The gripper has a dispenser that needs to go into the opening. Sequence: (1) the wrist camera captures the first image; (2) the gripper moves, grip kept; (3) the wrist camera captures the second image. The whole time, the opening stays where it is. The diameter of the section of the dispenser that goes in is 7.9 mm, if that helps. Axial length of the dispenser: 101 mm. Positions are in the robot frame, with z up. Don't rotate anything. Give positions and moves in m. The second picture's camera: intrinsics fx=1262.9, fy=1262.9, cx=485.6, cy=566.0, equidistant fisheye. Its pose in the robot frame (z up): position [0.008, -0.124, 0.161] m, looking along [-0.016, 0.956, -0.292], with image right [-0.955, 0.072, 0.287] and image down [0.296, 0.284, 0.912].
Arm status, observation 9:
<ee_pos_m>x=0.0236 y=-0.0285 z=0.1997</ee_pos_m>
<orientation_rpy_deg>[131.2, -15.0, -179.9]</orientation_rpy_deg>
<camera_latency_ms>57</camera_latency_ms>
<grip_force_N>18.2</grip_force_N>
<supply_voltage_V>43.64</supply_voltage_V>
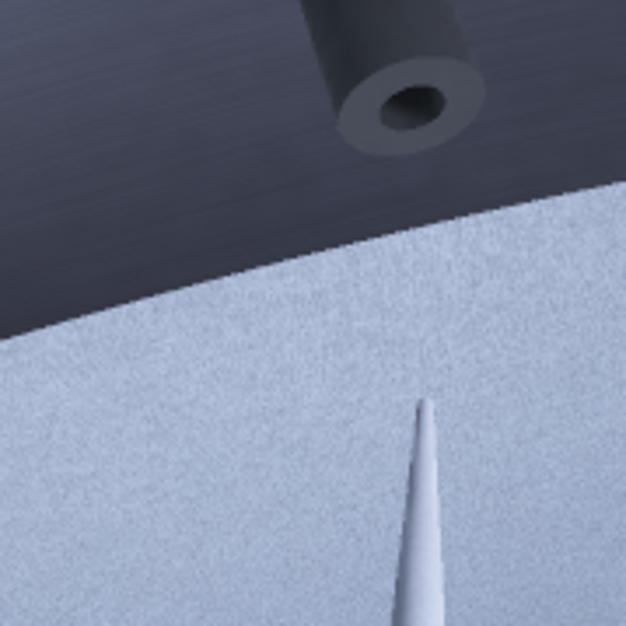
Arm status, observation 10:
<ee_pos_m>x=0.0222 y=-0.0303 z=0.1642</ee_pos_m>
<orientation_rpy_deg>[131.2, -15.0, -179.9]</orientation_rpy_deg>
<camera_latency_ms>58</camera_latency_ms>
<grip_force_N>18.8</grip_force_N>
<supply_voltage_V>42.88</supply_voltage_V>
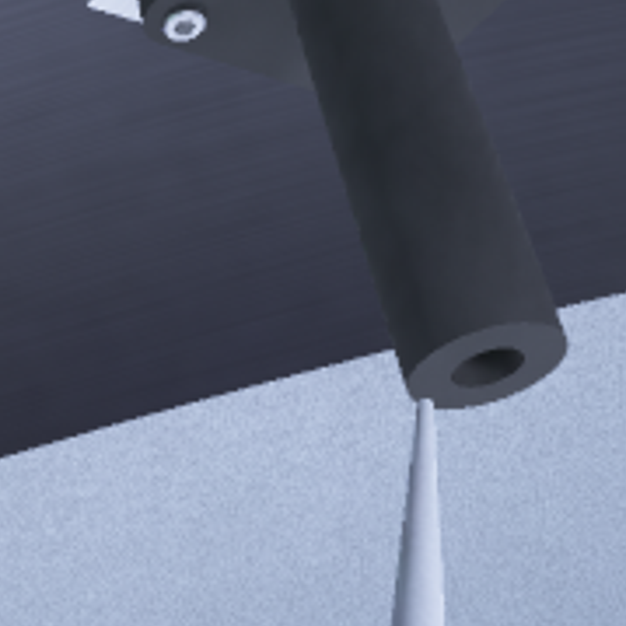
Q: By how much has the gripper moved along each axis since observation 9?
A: x=-0.0014 y=-0.0018 z=-0.0355
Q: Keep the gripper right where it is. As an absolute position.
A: x=0.0222 y=-0.0303 z=0.1642
